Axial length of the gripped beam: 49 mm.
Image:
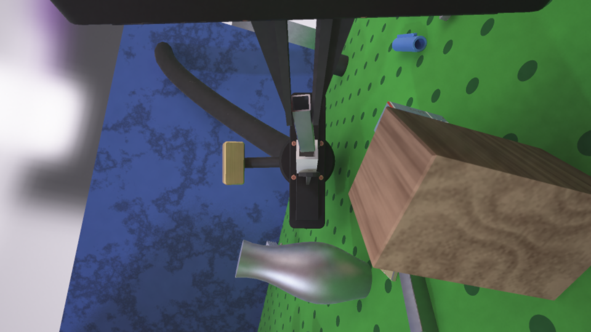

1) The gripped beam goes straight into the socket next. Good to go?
No. Tilt the gripped beam's rear end 5° right, pivoting on its tip. Then push it straight in.

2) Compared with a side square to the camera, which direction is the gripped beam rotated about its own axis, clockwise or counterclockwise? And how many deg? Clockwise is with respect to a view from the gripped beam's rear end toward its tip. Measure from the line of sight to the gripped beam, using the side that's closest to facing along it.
Clockwise, 6°

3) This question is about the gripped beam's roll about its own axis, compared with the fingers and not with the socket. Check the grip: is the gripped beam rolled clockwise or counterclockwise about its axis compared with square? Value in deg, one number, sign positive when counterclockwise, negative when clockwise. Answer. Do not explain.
0

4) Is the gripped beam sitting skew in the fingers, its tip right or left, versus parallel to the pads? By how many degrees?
Right, 5°
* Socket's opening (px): x=307, y=149
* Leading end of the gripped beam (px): x=307, y=145
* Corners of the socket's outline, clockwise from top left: x=299, y=142, x=314, y=142, x=315, y=156, x=299, y=156
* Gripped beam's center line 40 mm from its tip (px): x=302, y=112
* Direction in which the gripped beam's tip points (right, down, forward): [0.11, 0.37, 0.92]
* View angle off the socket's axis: 25°
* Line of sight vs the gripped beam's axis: 26°
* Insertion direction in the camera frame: [0.02, 0.38, 0.93]
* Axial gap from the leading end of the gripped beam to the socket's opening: 0.6 cm
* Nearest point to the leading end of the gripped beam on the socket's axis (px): x=307, y=145
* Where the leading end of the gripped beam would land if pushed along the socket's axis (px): x=307, y=149
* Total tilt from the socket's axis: 5°
